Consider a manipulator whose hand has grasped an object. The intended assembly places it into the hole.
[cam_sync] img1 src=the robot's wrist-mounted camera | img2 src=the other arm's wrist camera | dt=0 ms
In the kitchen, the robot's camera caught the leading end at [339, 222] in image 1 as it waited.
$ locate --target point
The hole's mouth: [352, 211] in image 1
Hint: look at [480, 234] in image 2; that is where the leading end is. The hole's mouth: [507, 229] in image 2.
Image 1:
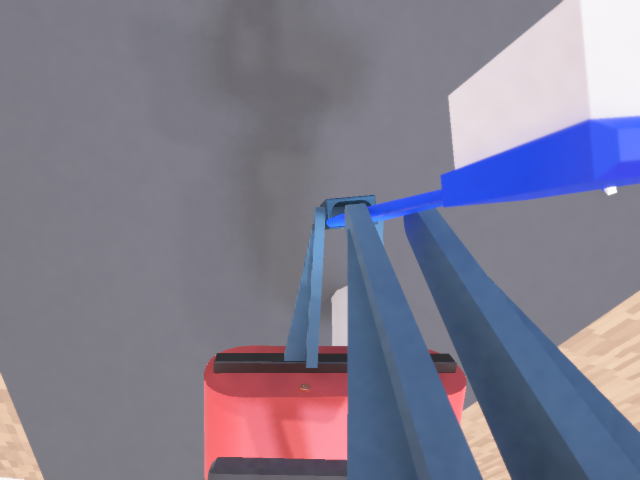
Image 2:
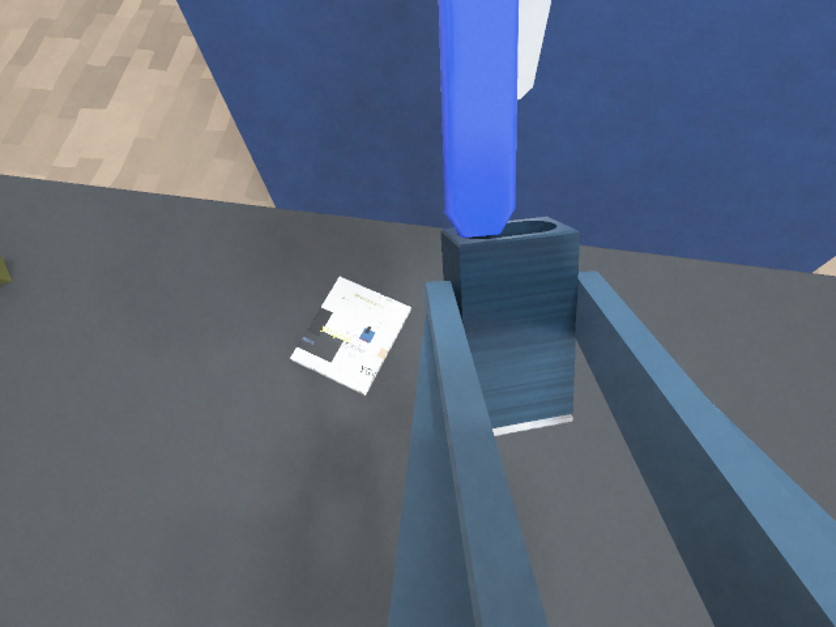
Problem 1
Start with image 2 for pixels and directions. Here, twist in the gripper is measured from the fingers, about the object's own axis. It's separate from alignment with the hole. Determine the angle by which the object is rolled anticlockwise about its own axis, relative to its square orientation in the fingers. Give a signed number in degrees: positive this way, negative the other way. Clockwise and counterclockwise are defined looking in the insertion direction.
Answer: 0

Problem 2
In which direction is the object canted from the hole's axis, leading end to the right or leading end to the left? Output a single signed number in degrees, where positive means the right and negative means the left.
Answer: -1

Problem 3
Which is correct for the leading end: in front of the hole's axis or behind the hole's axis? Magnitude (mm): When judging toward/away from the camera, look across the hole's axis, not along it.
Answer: 5.6 mm in front
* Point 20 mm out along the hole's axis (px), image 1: [360, 208]
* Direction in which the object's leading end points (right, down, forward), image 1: [-0.10, 0.00, 0.99]
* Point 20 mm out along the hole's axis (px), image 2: [505, 107]
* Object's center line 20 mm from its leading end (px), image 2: [479, 105]
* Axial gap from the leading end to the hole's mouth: 0.7 mm
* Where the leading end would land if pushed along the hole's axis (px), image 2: [480, 238]
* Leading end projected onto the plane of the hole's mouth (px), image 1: [339, 222]
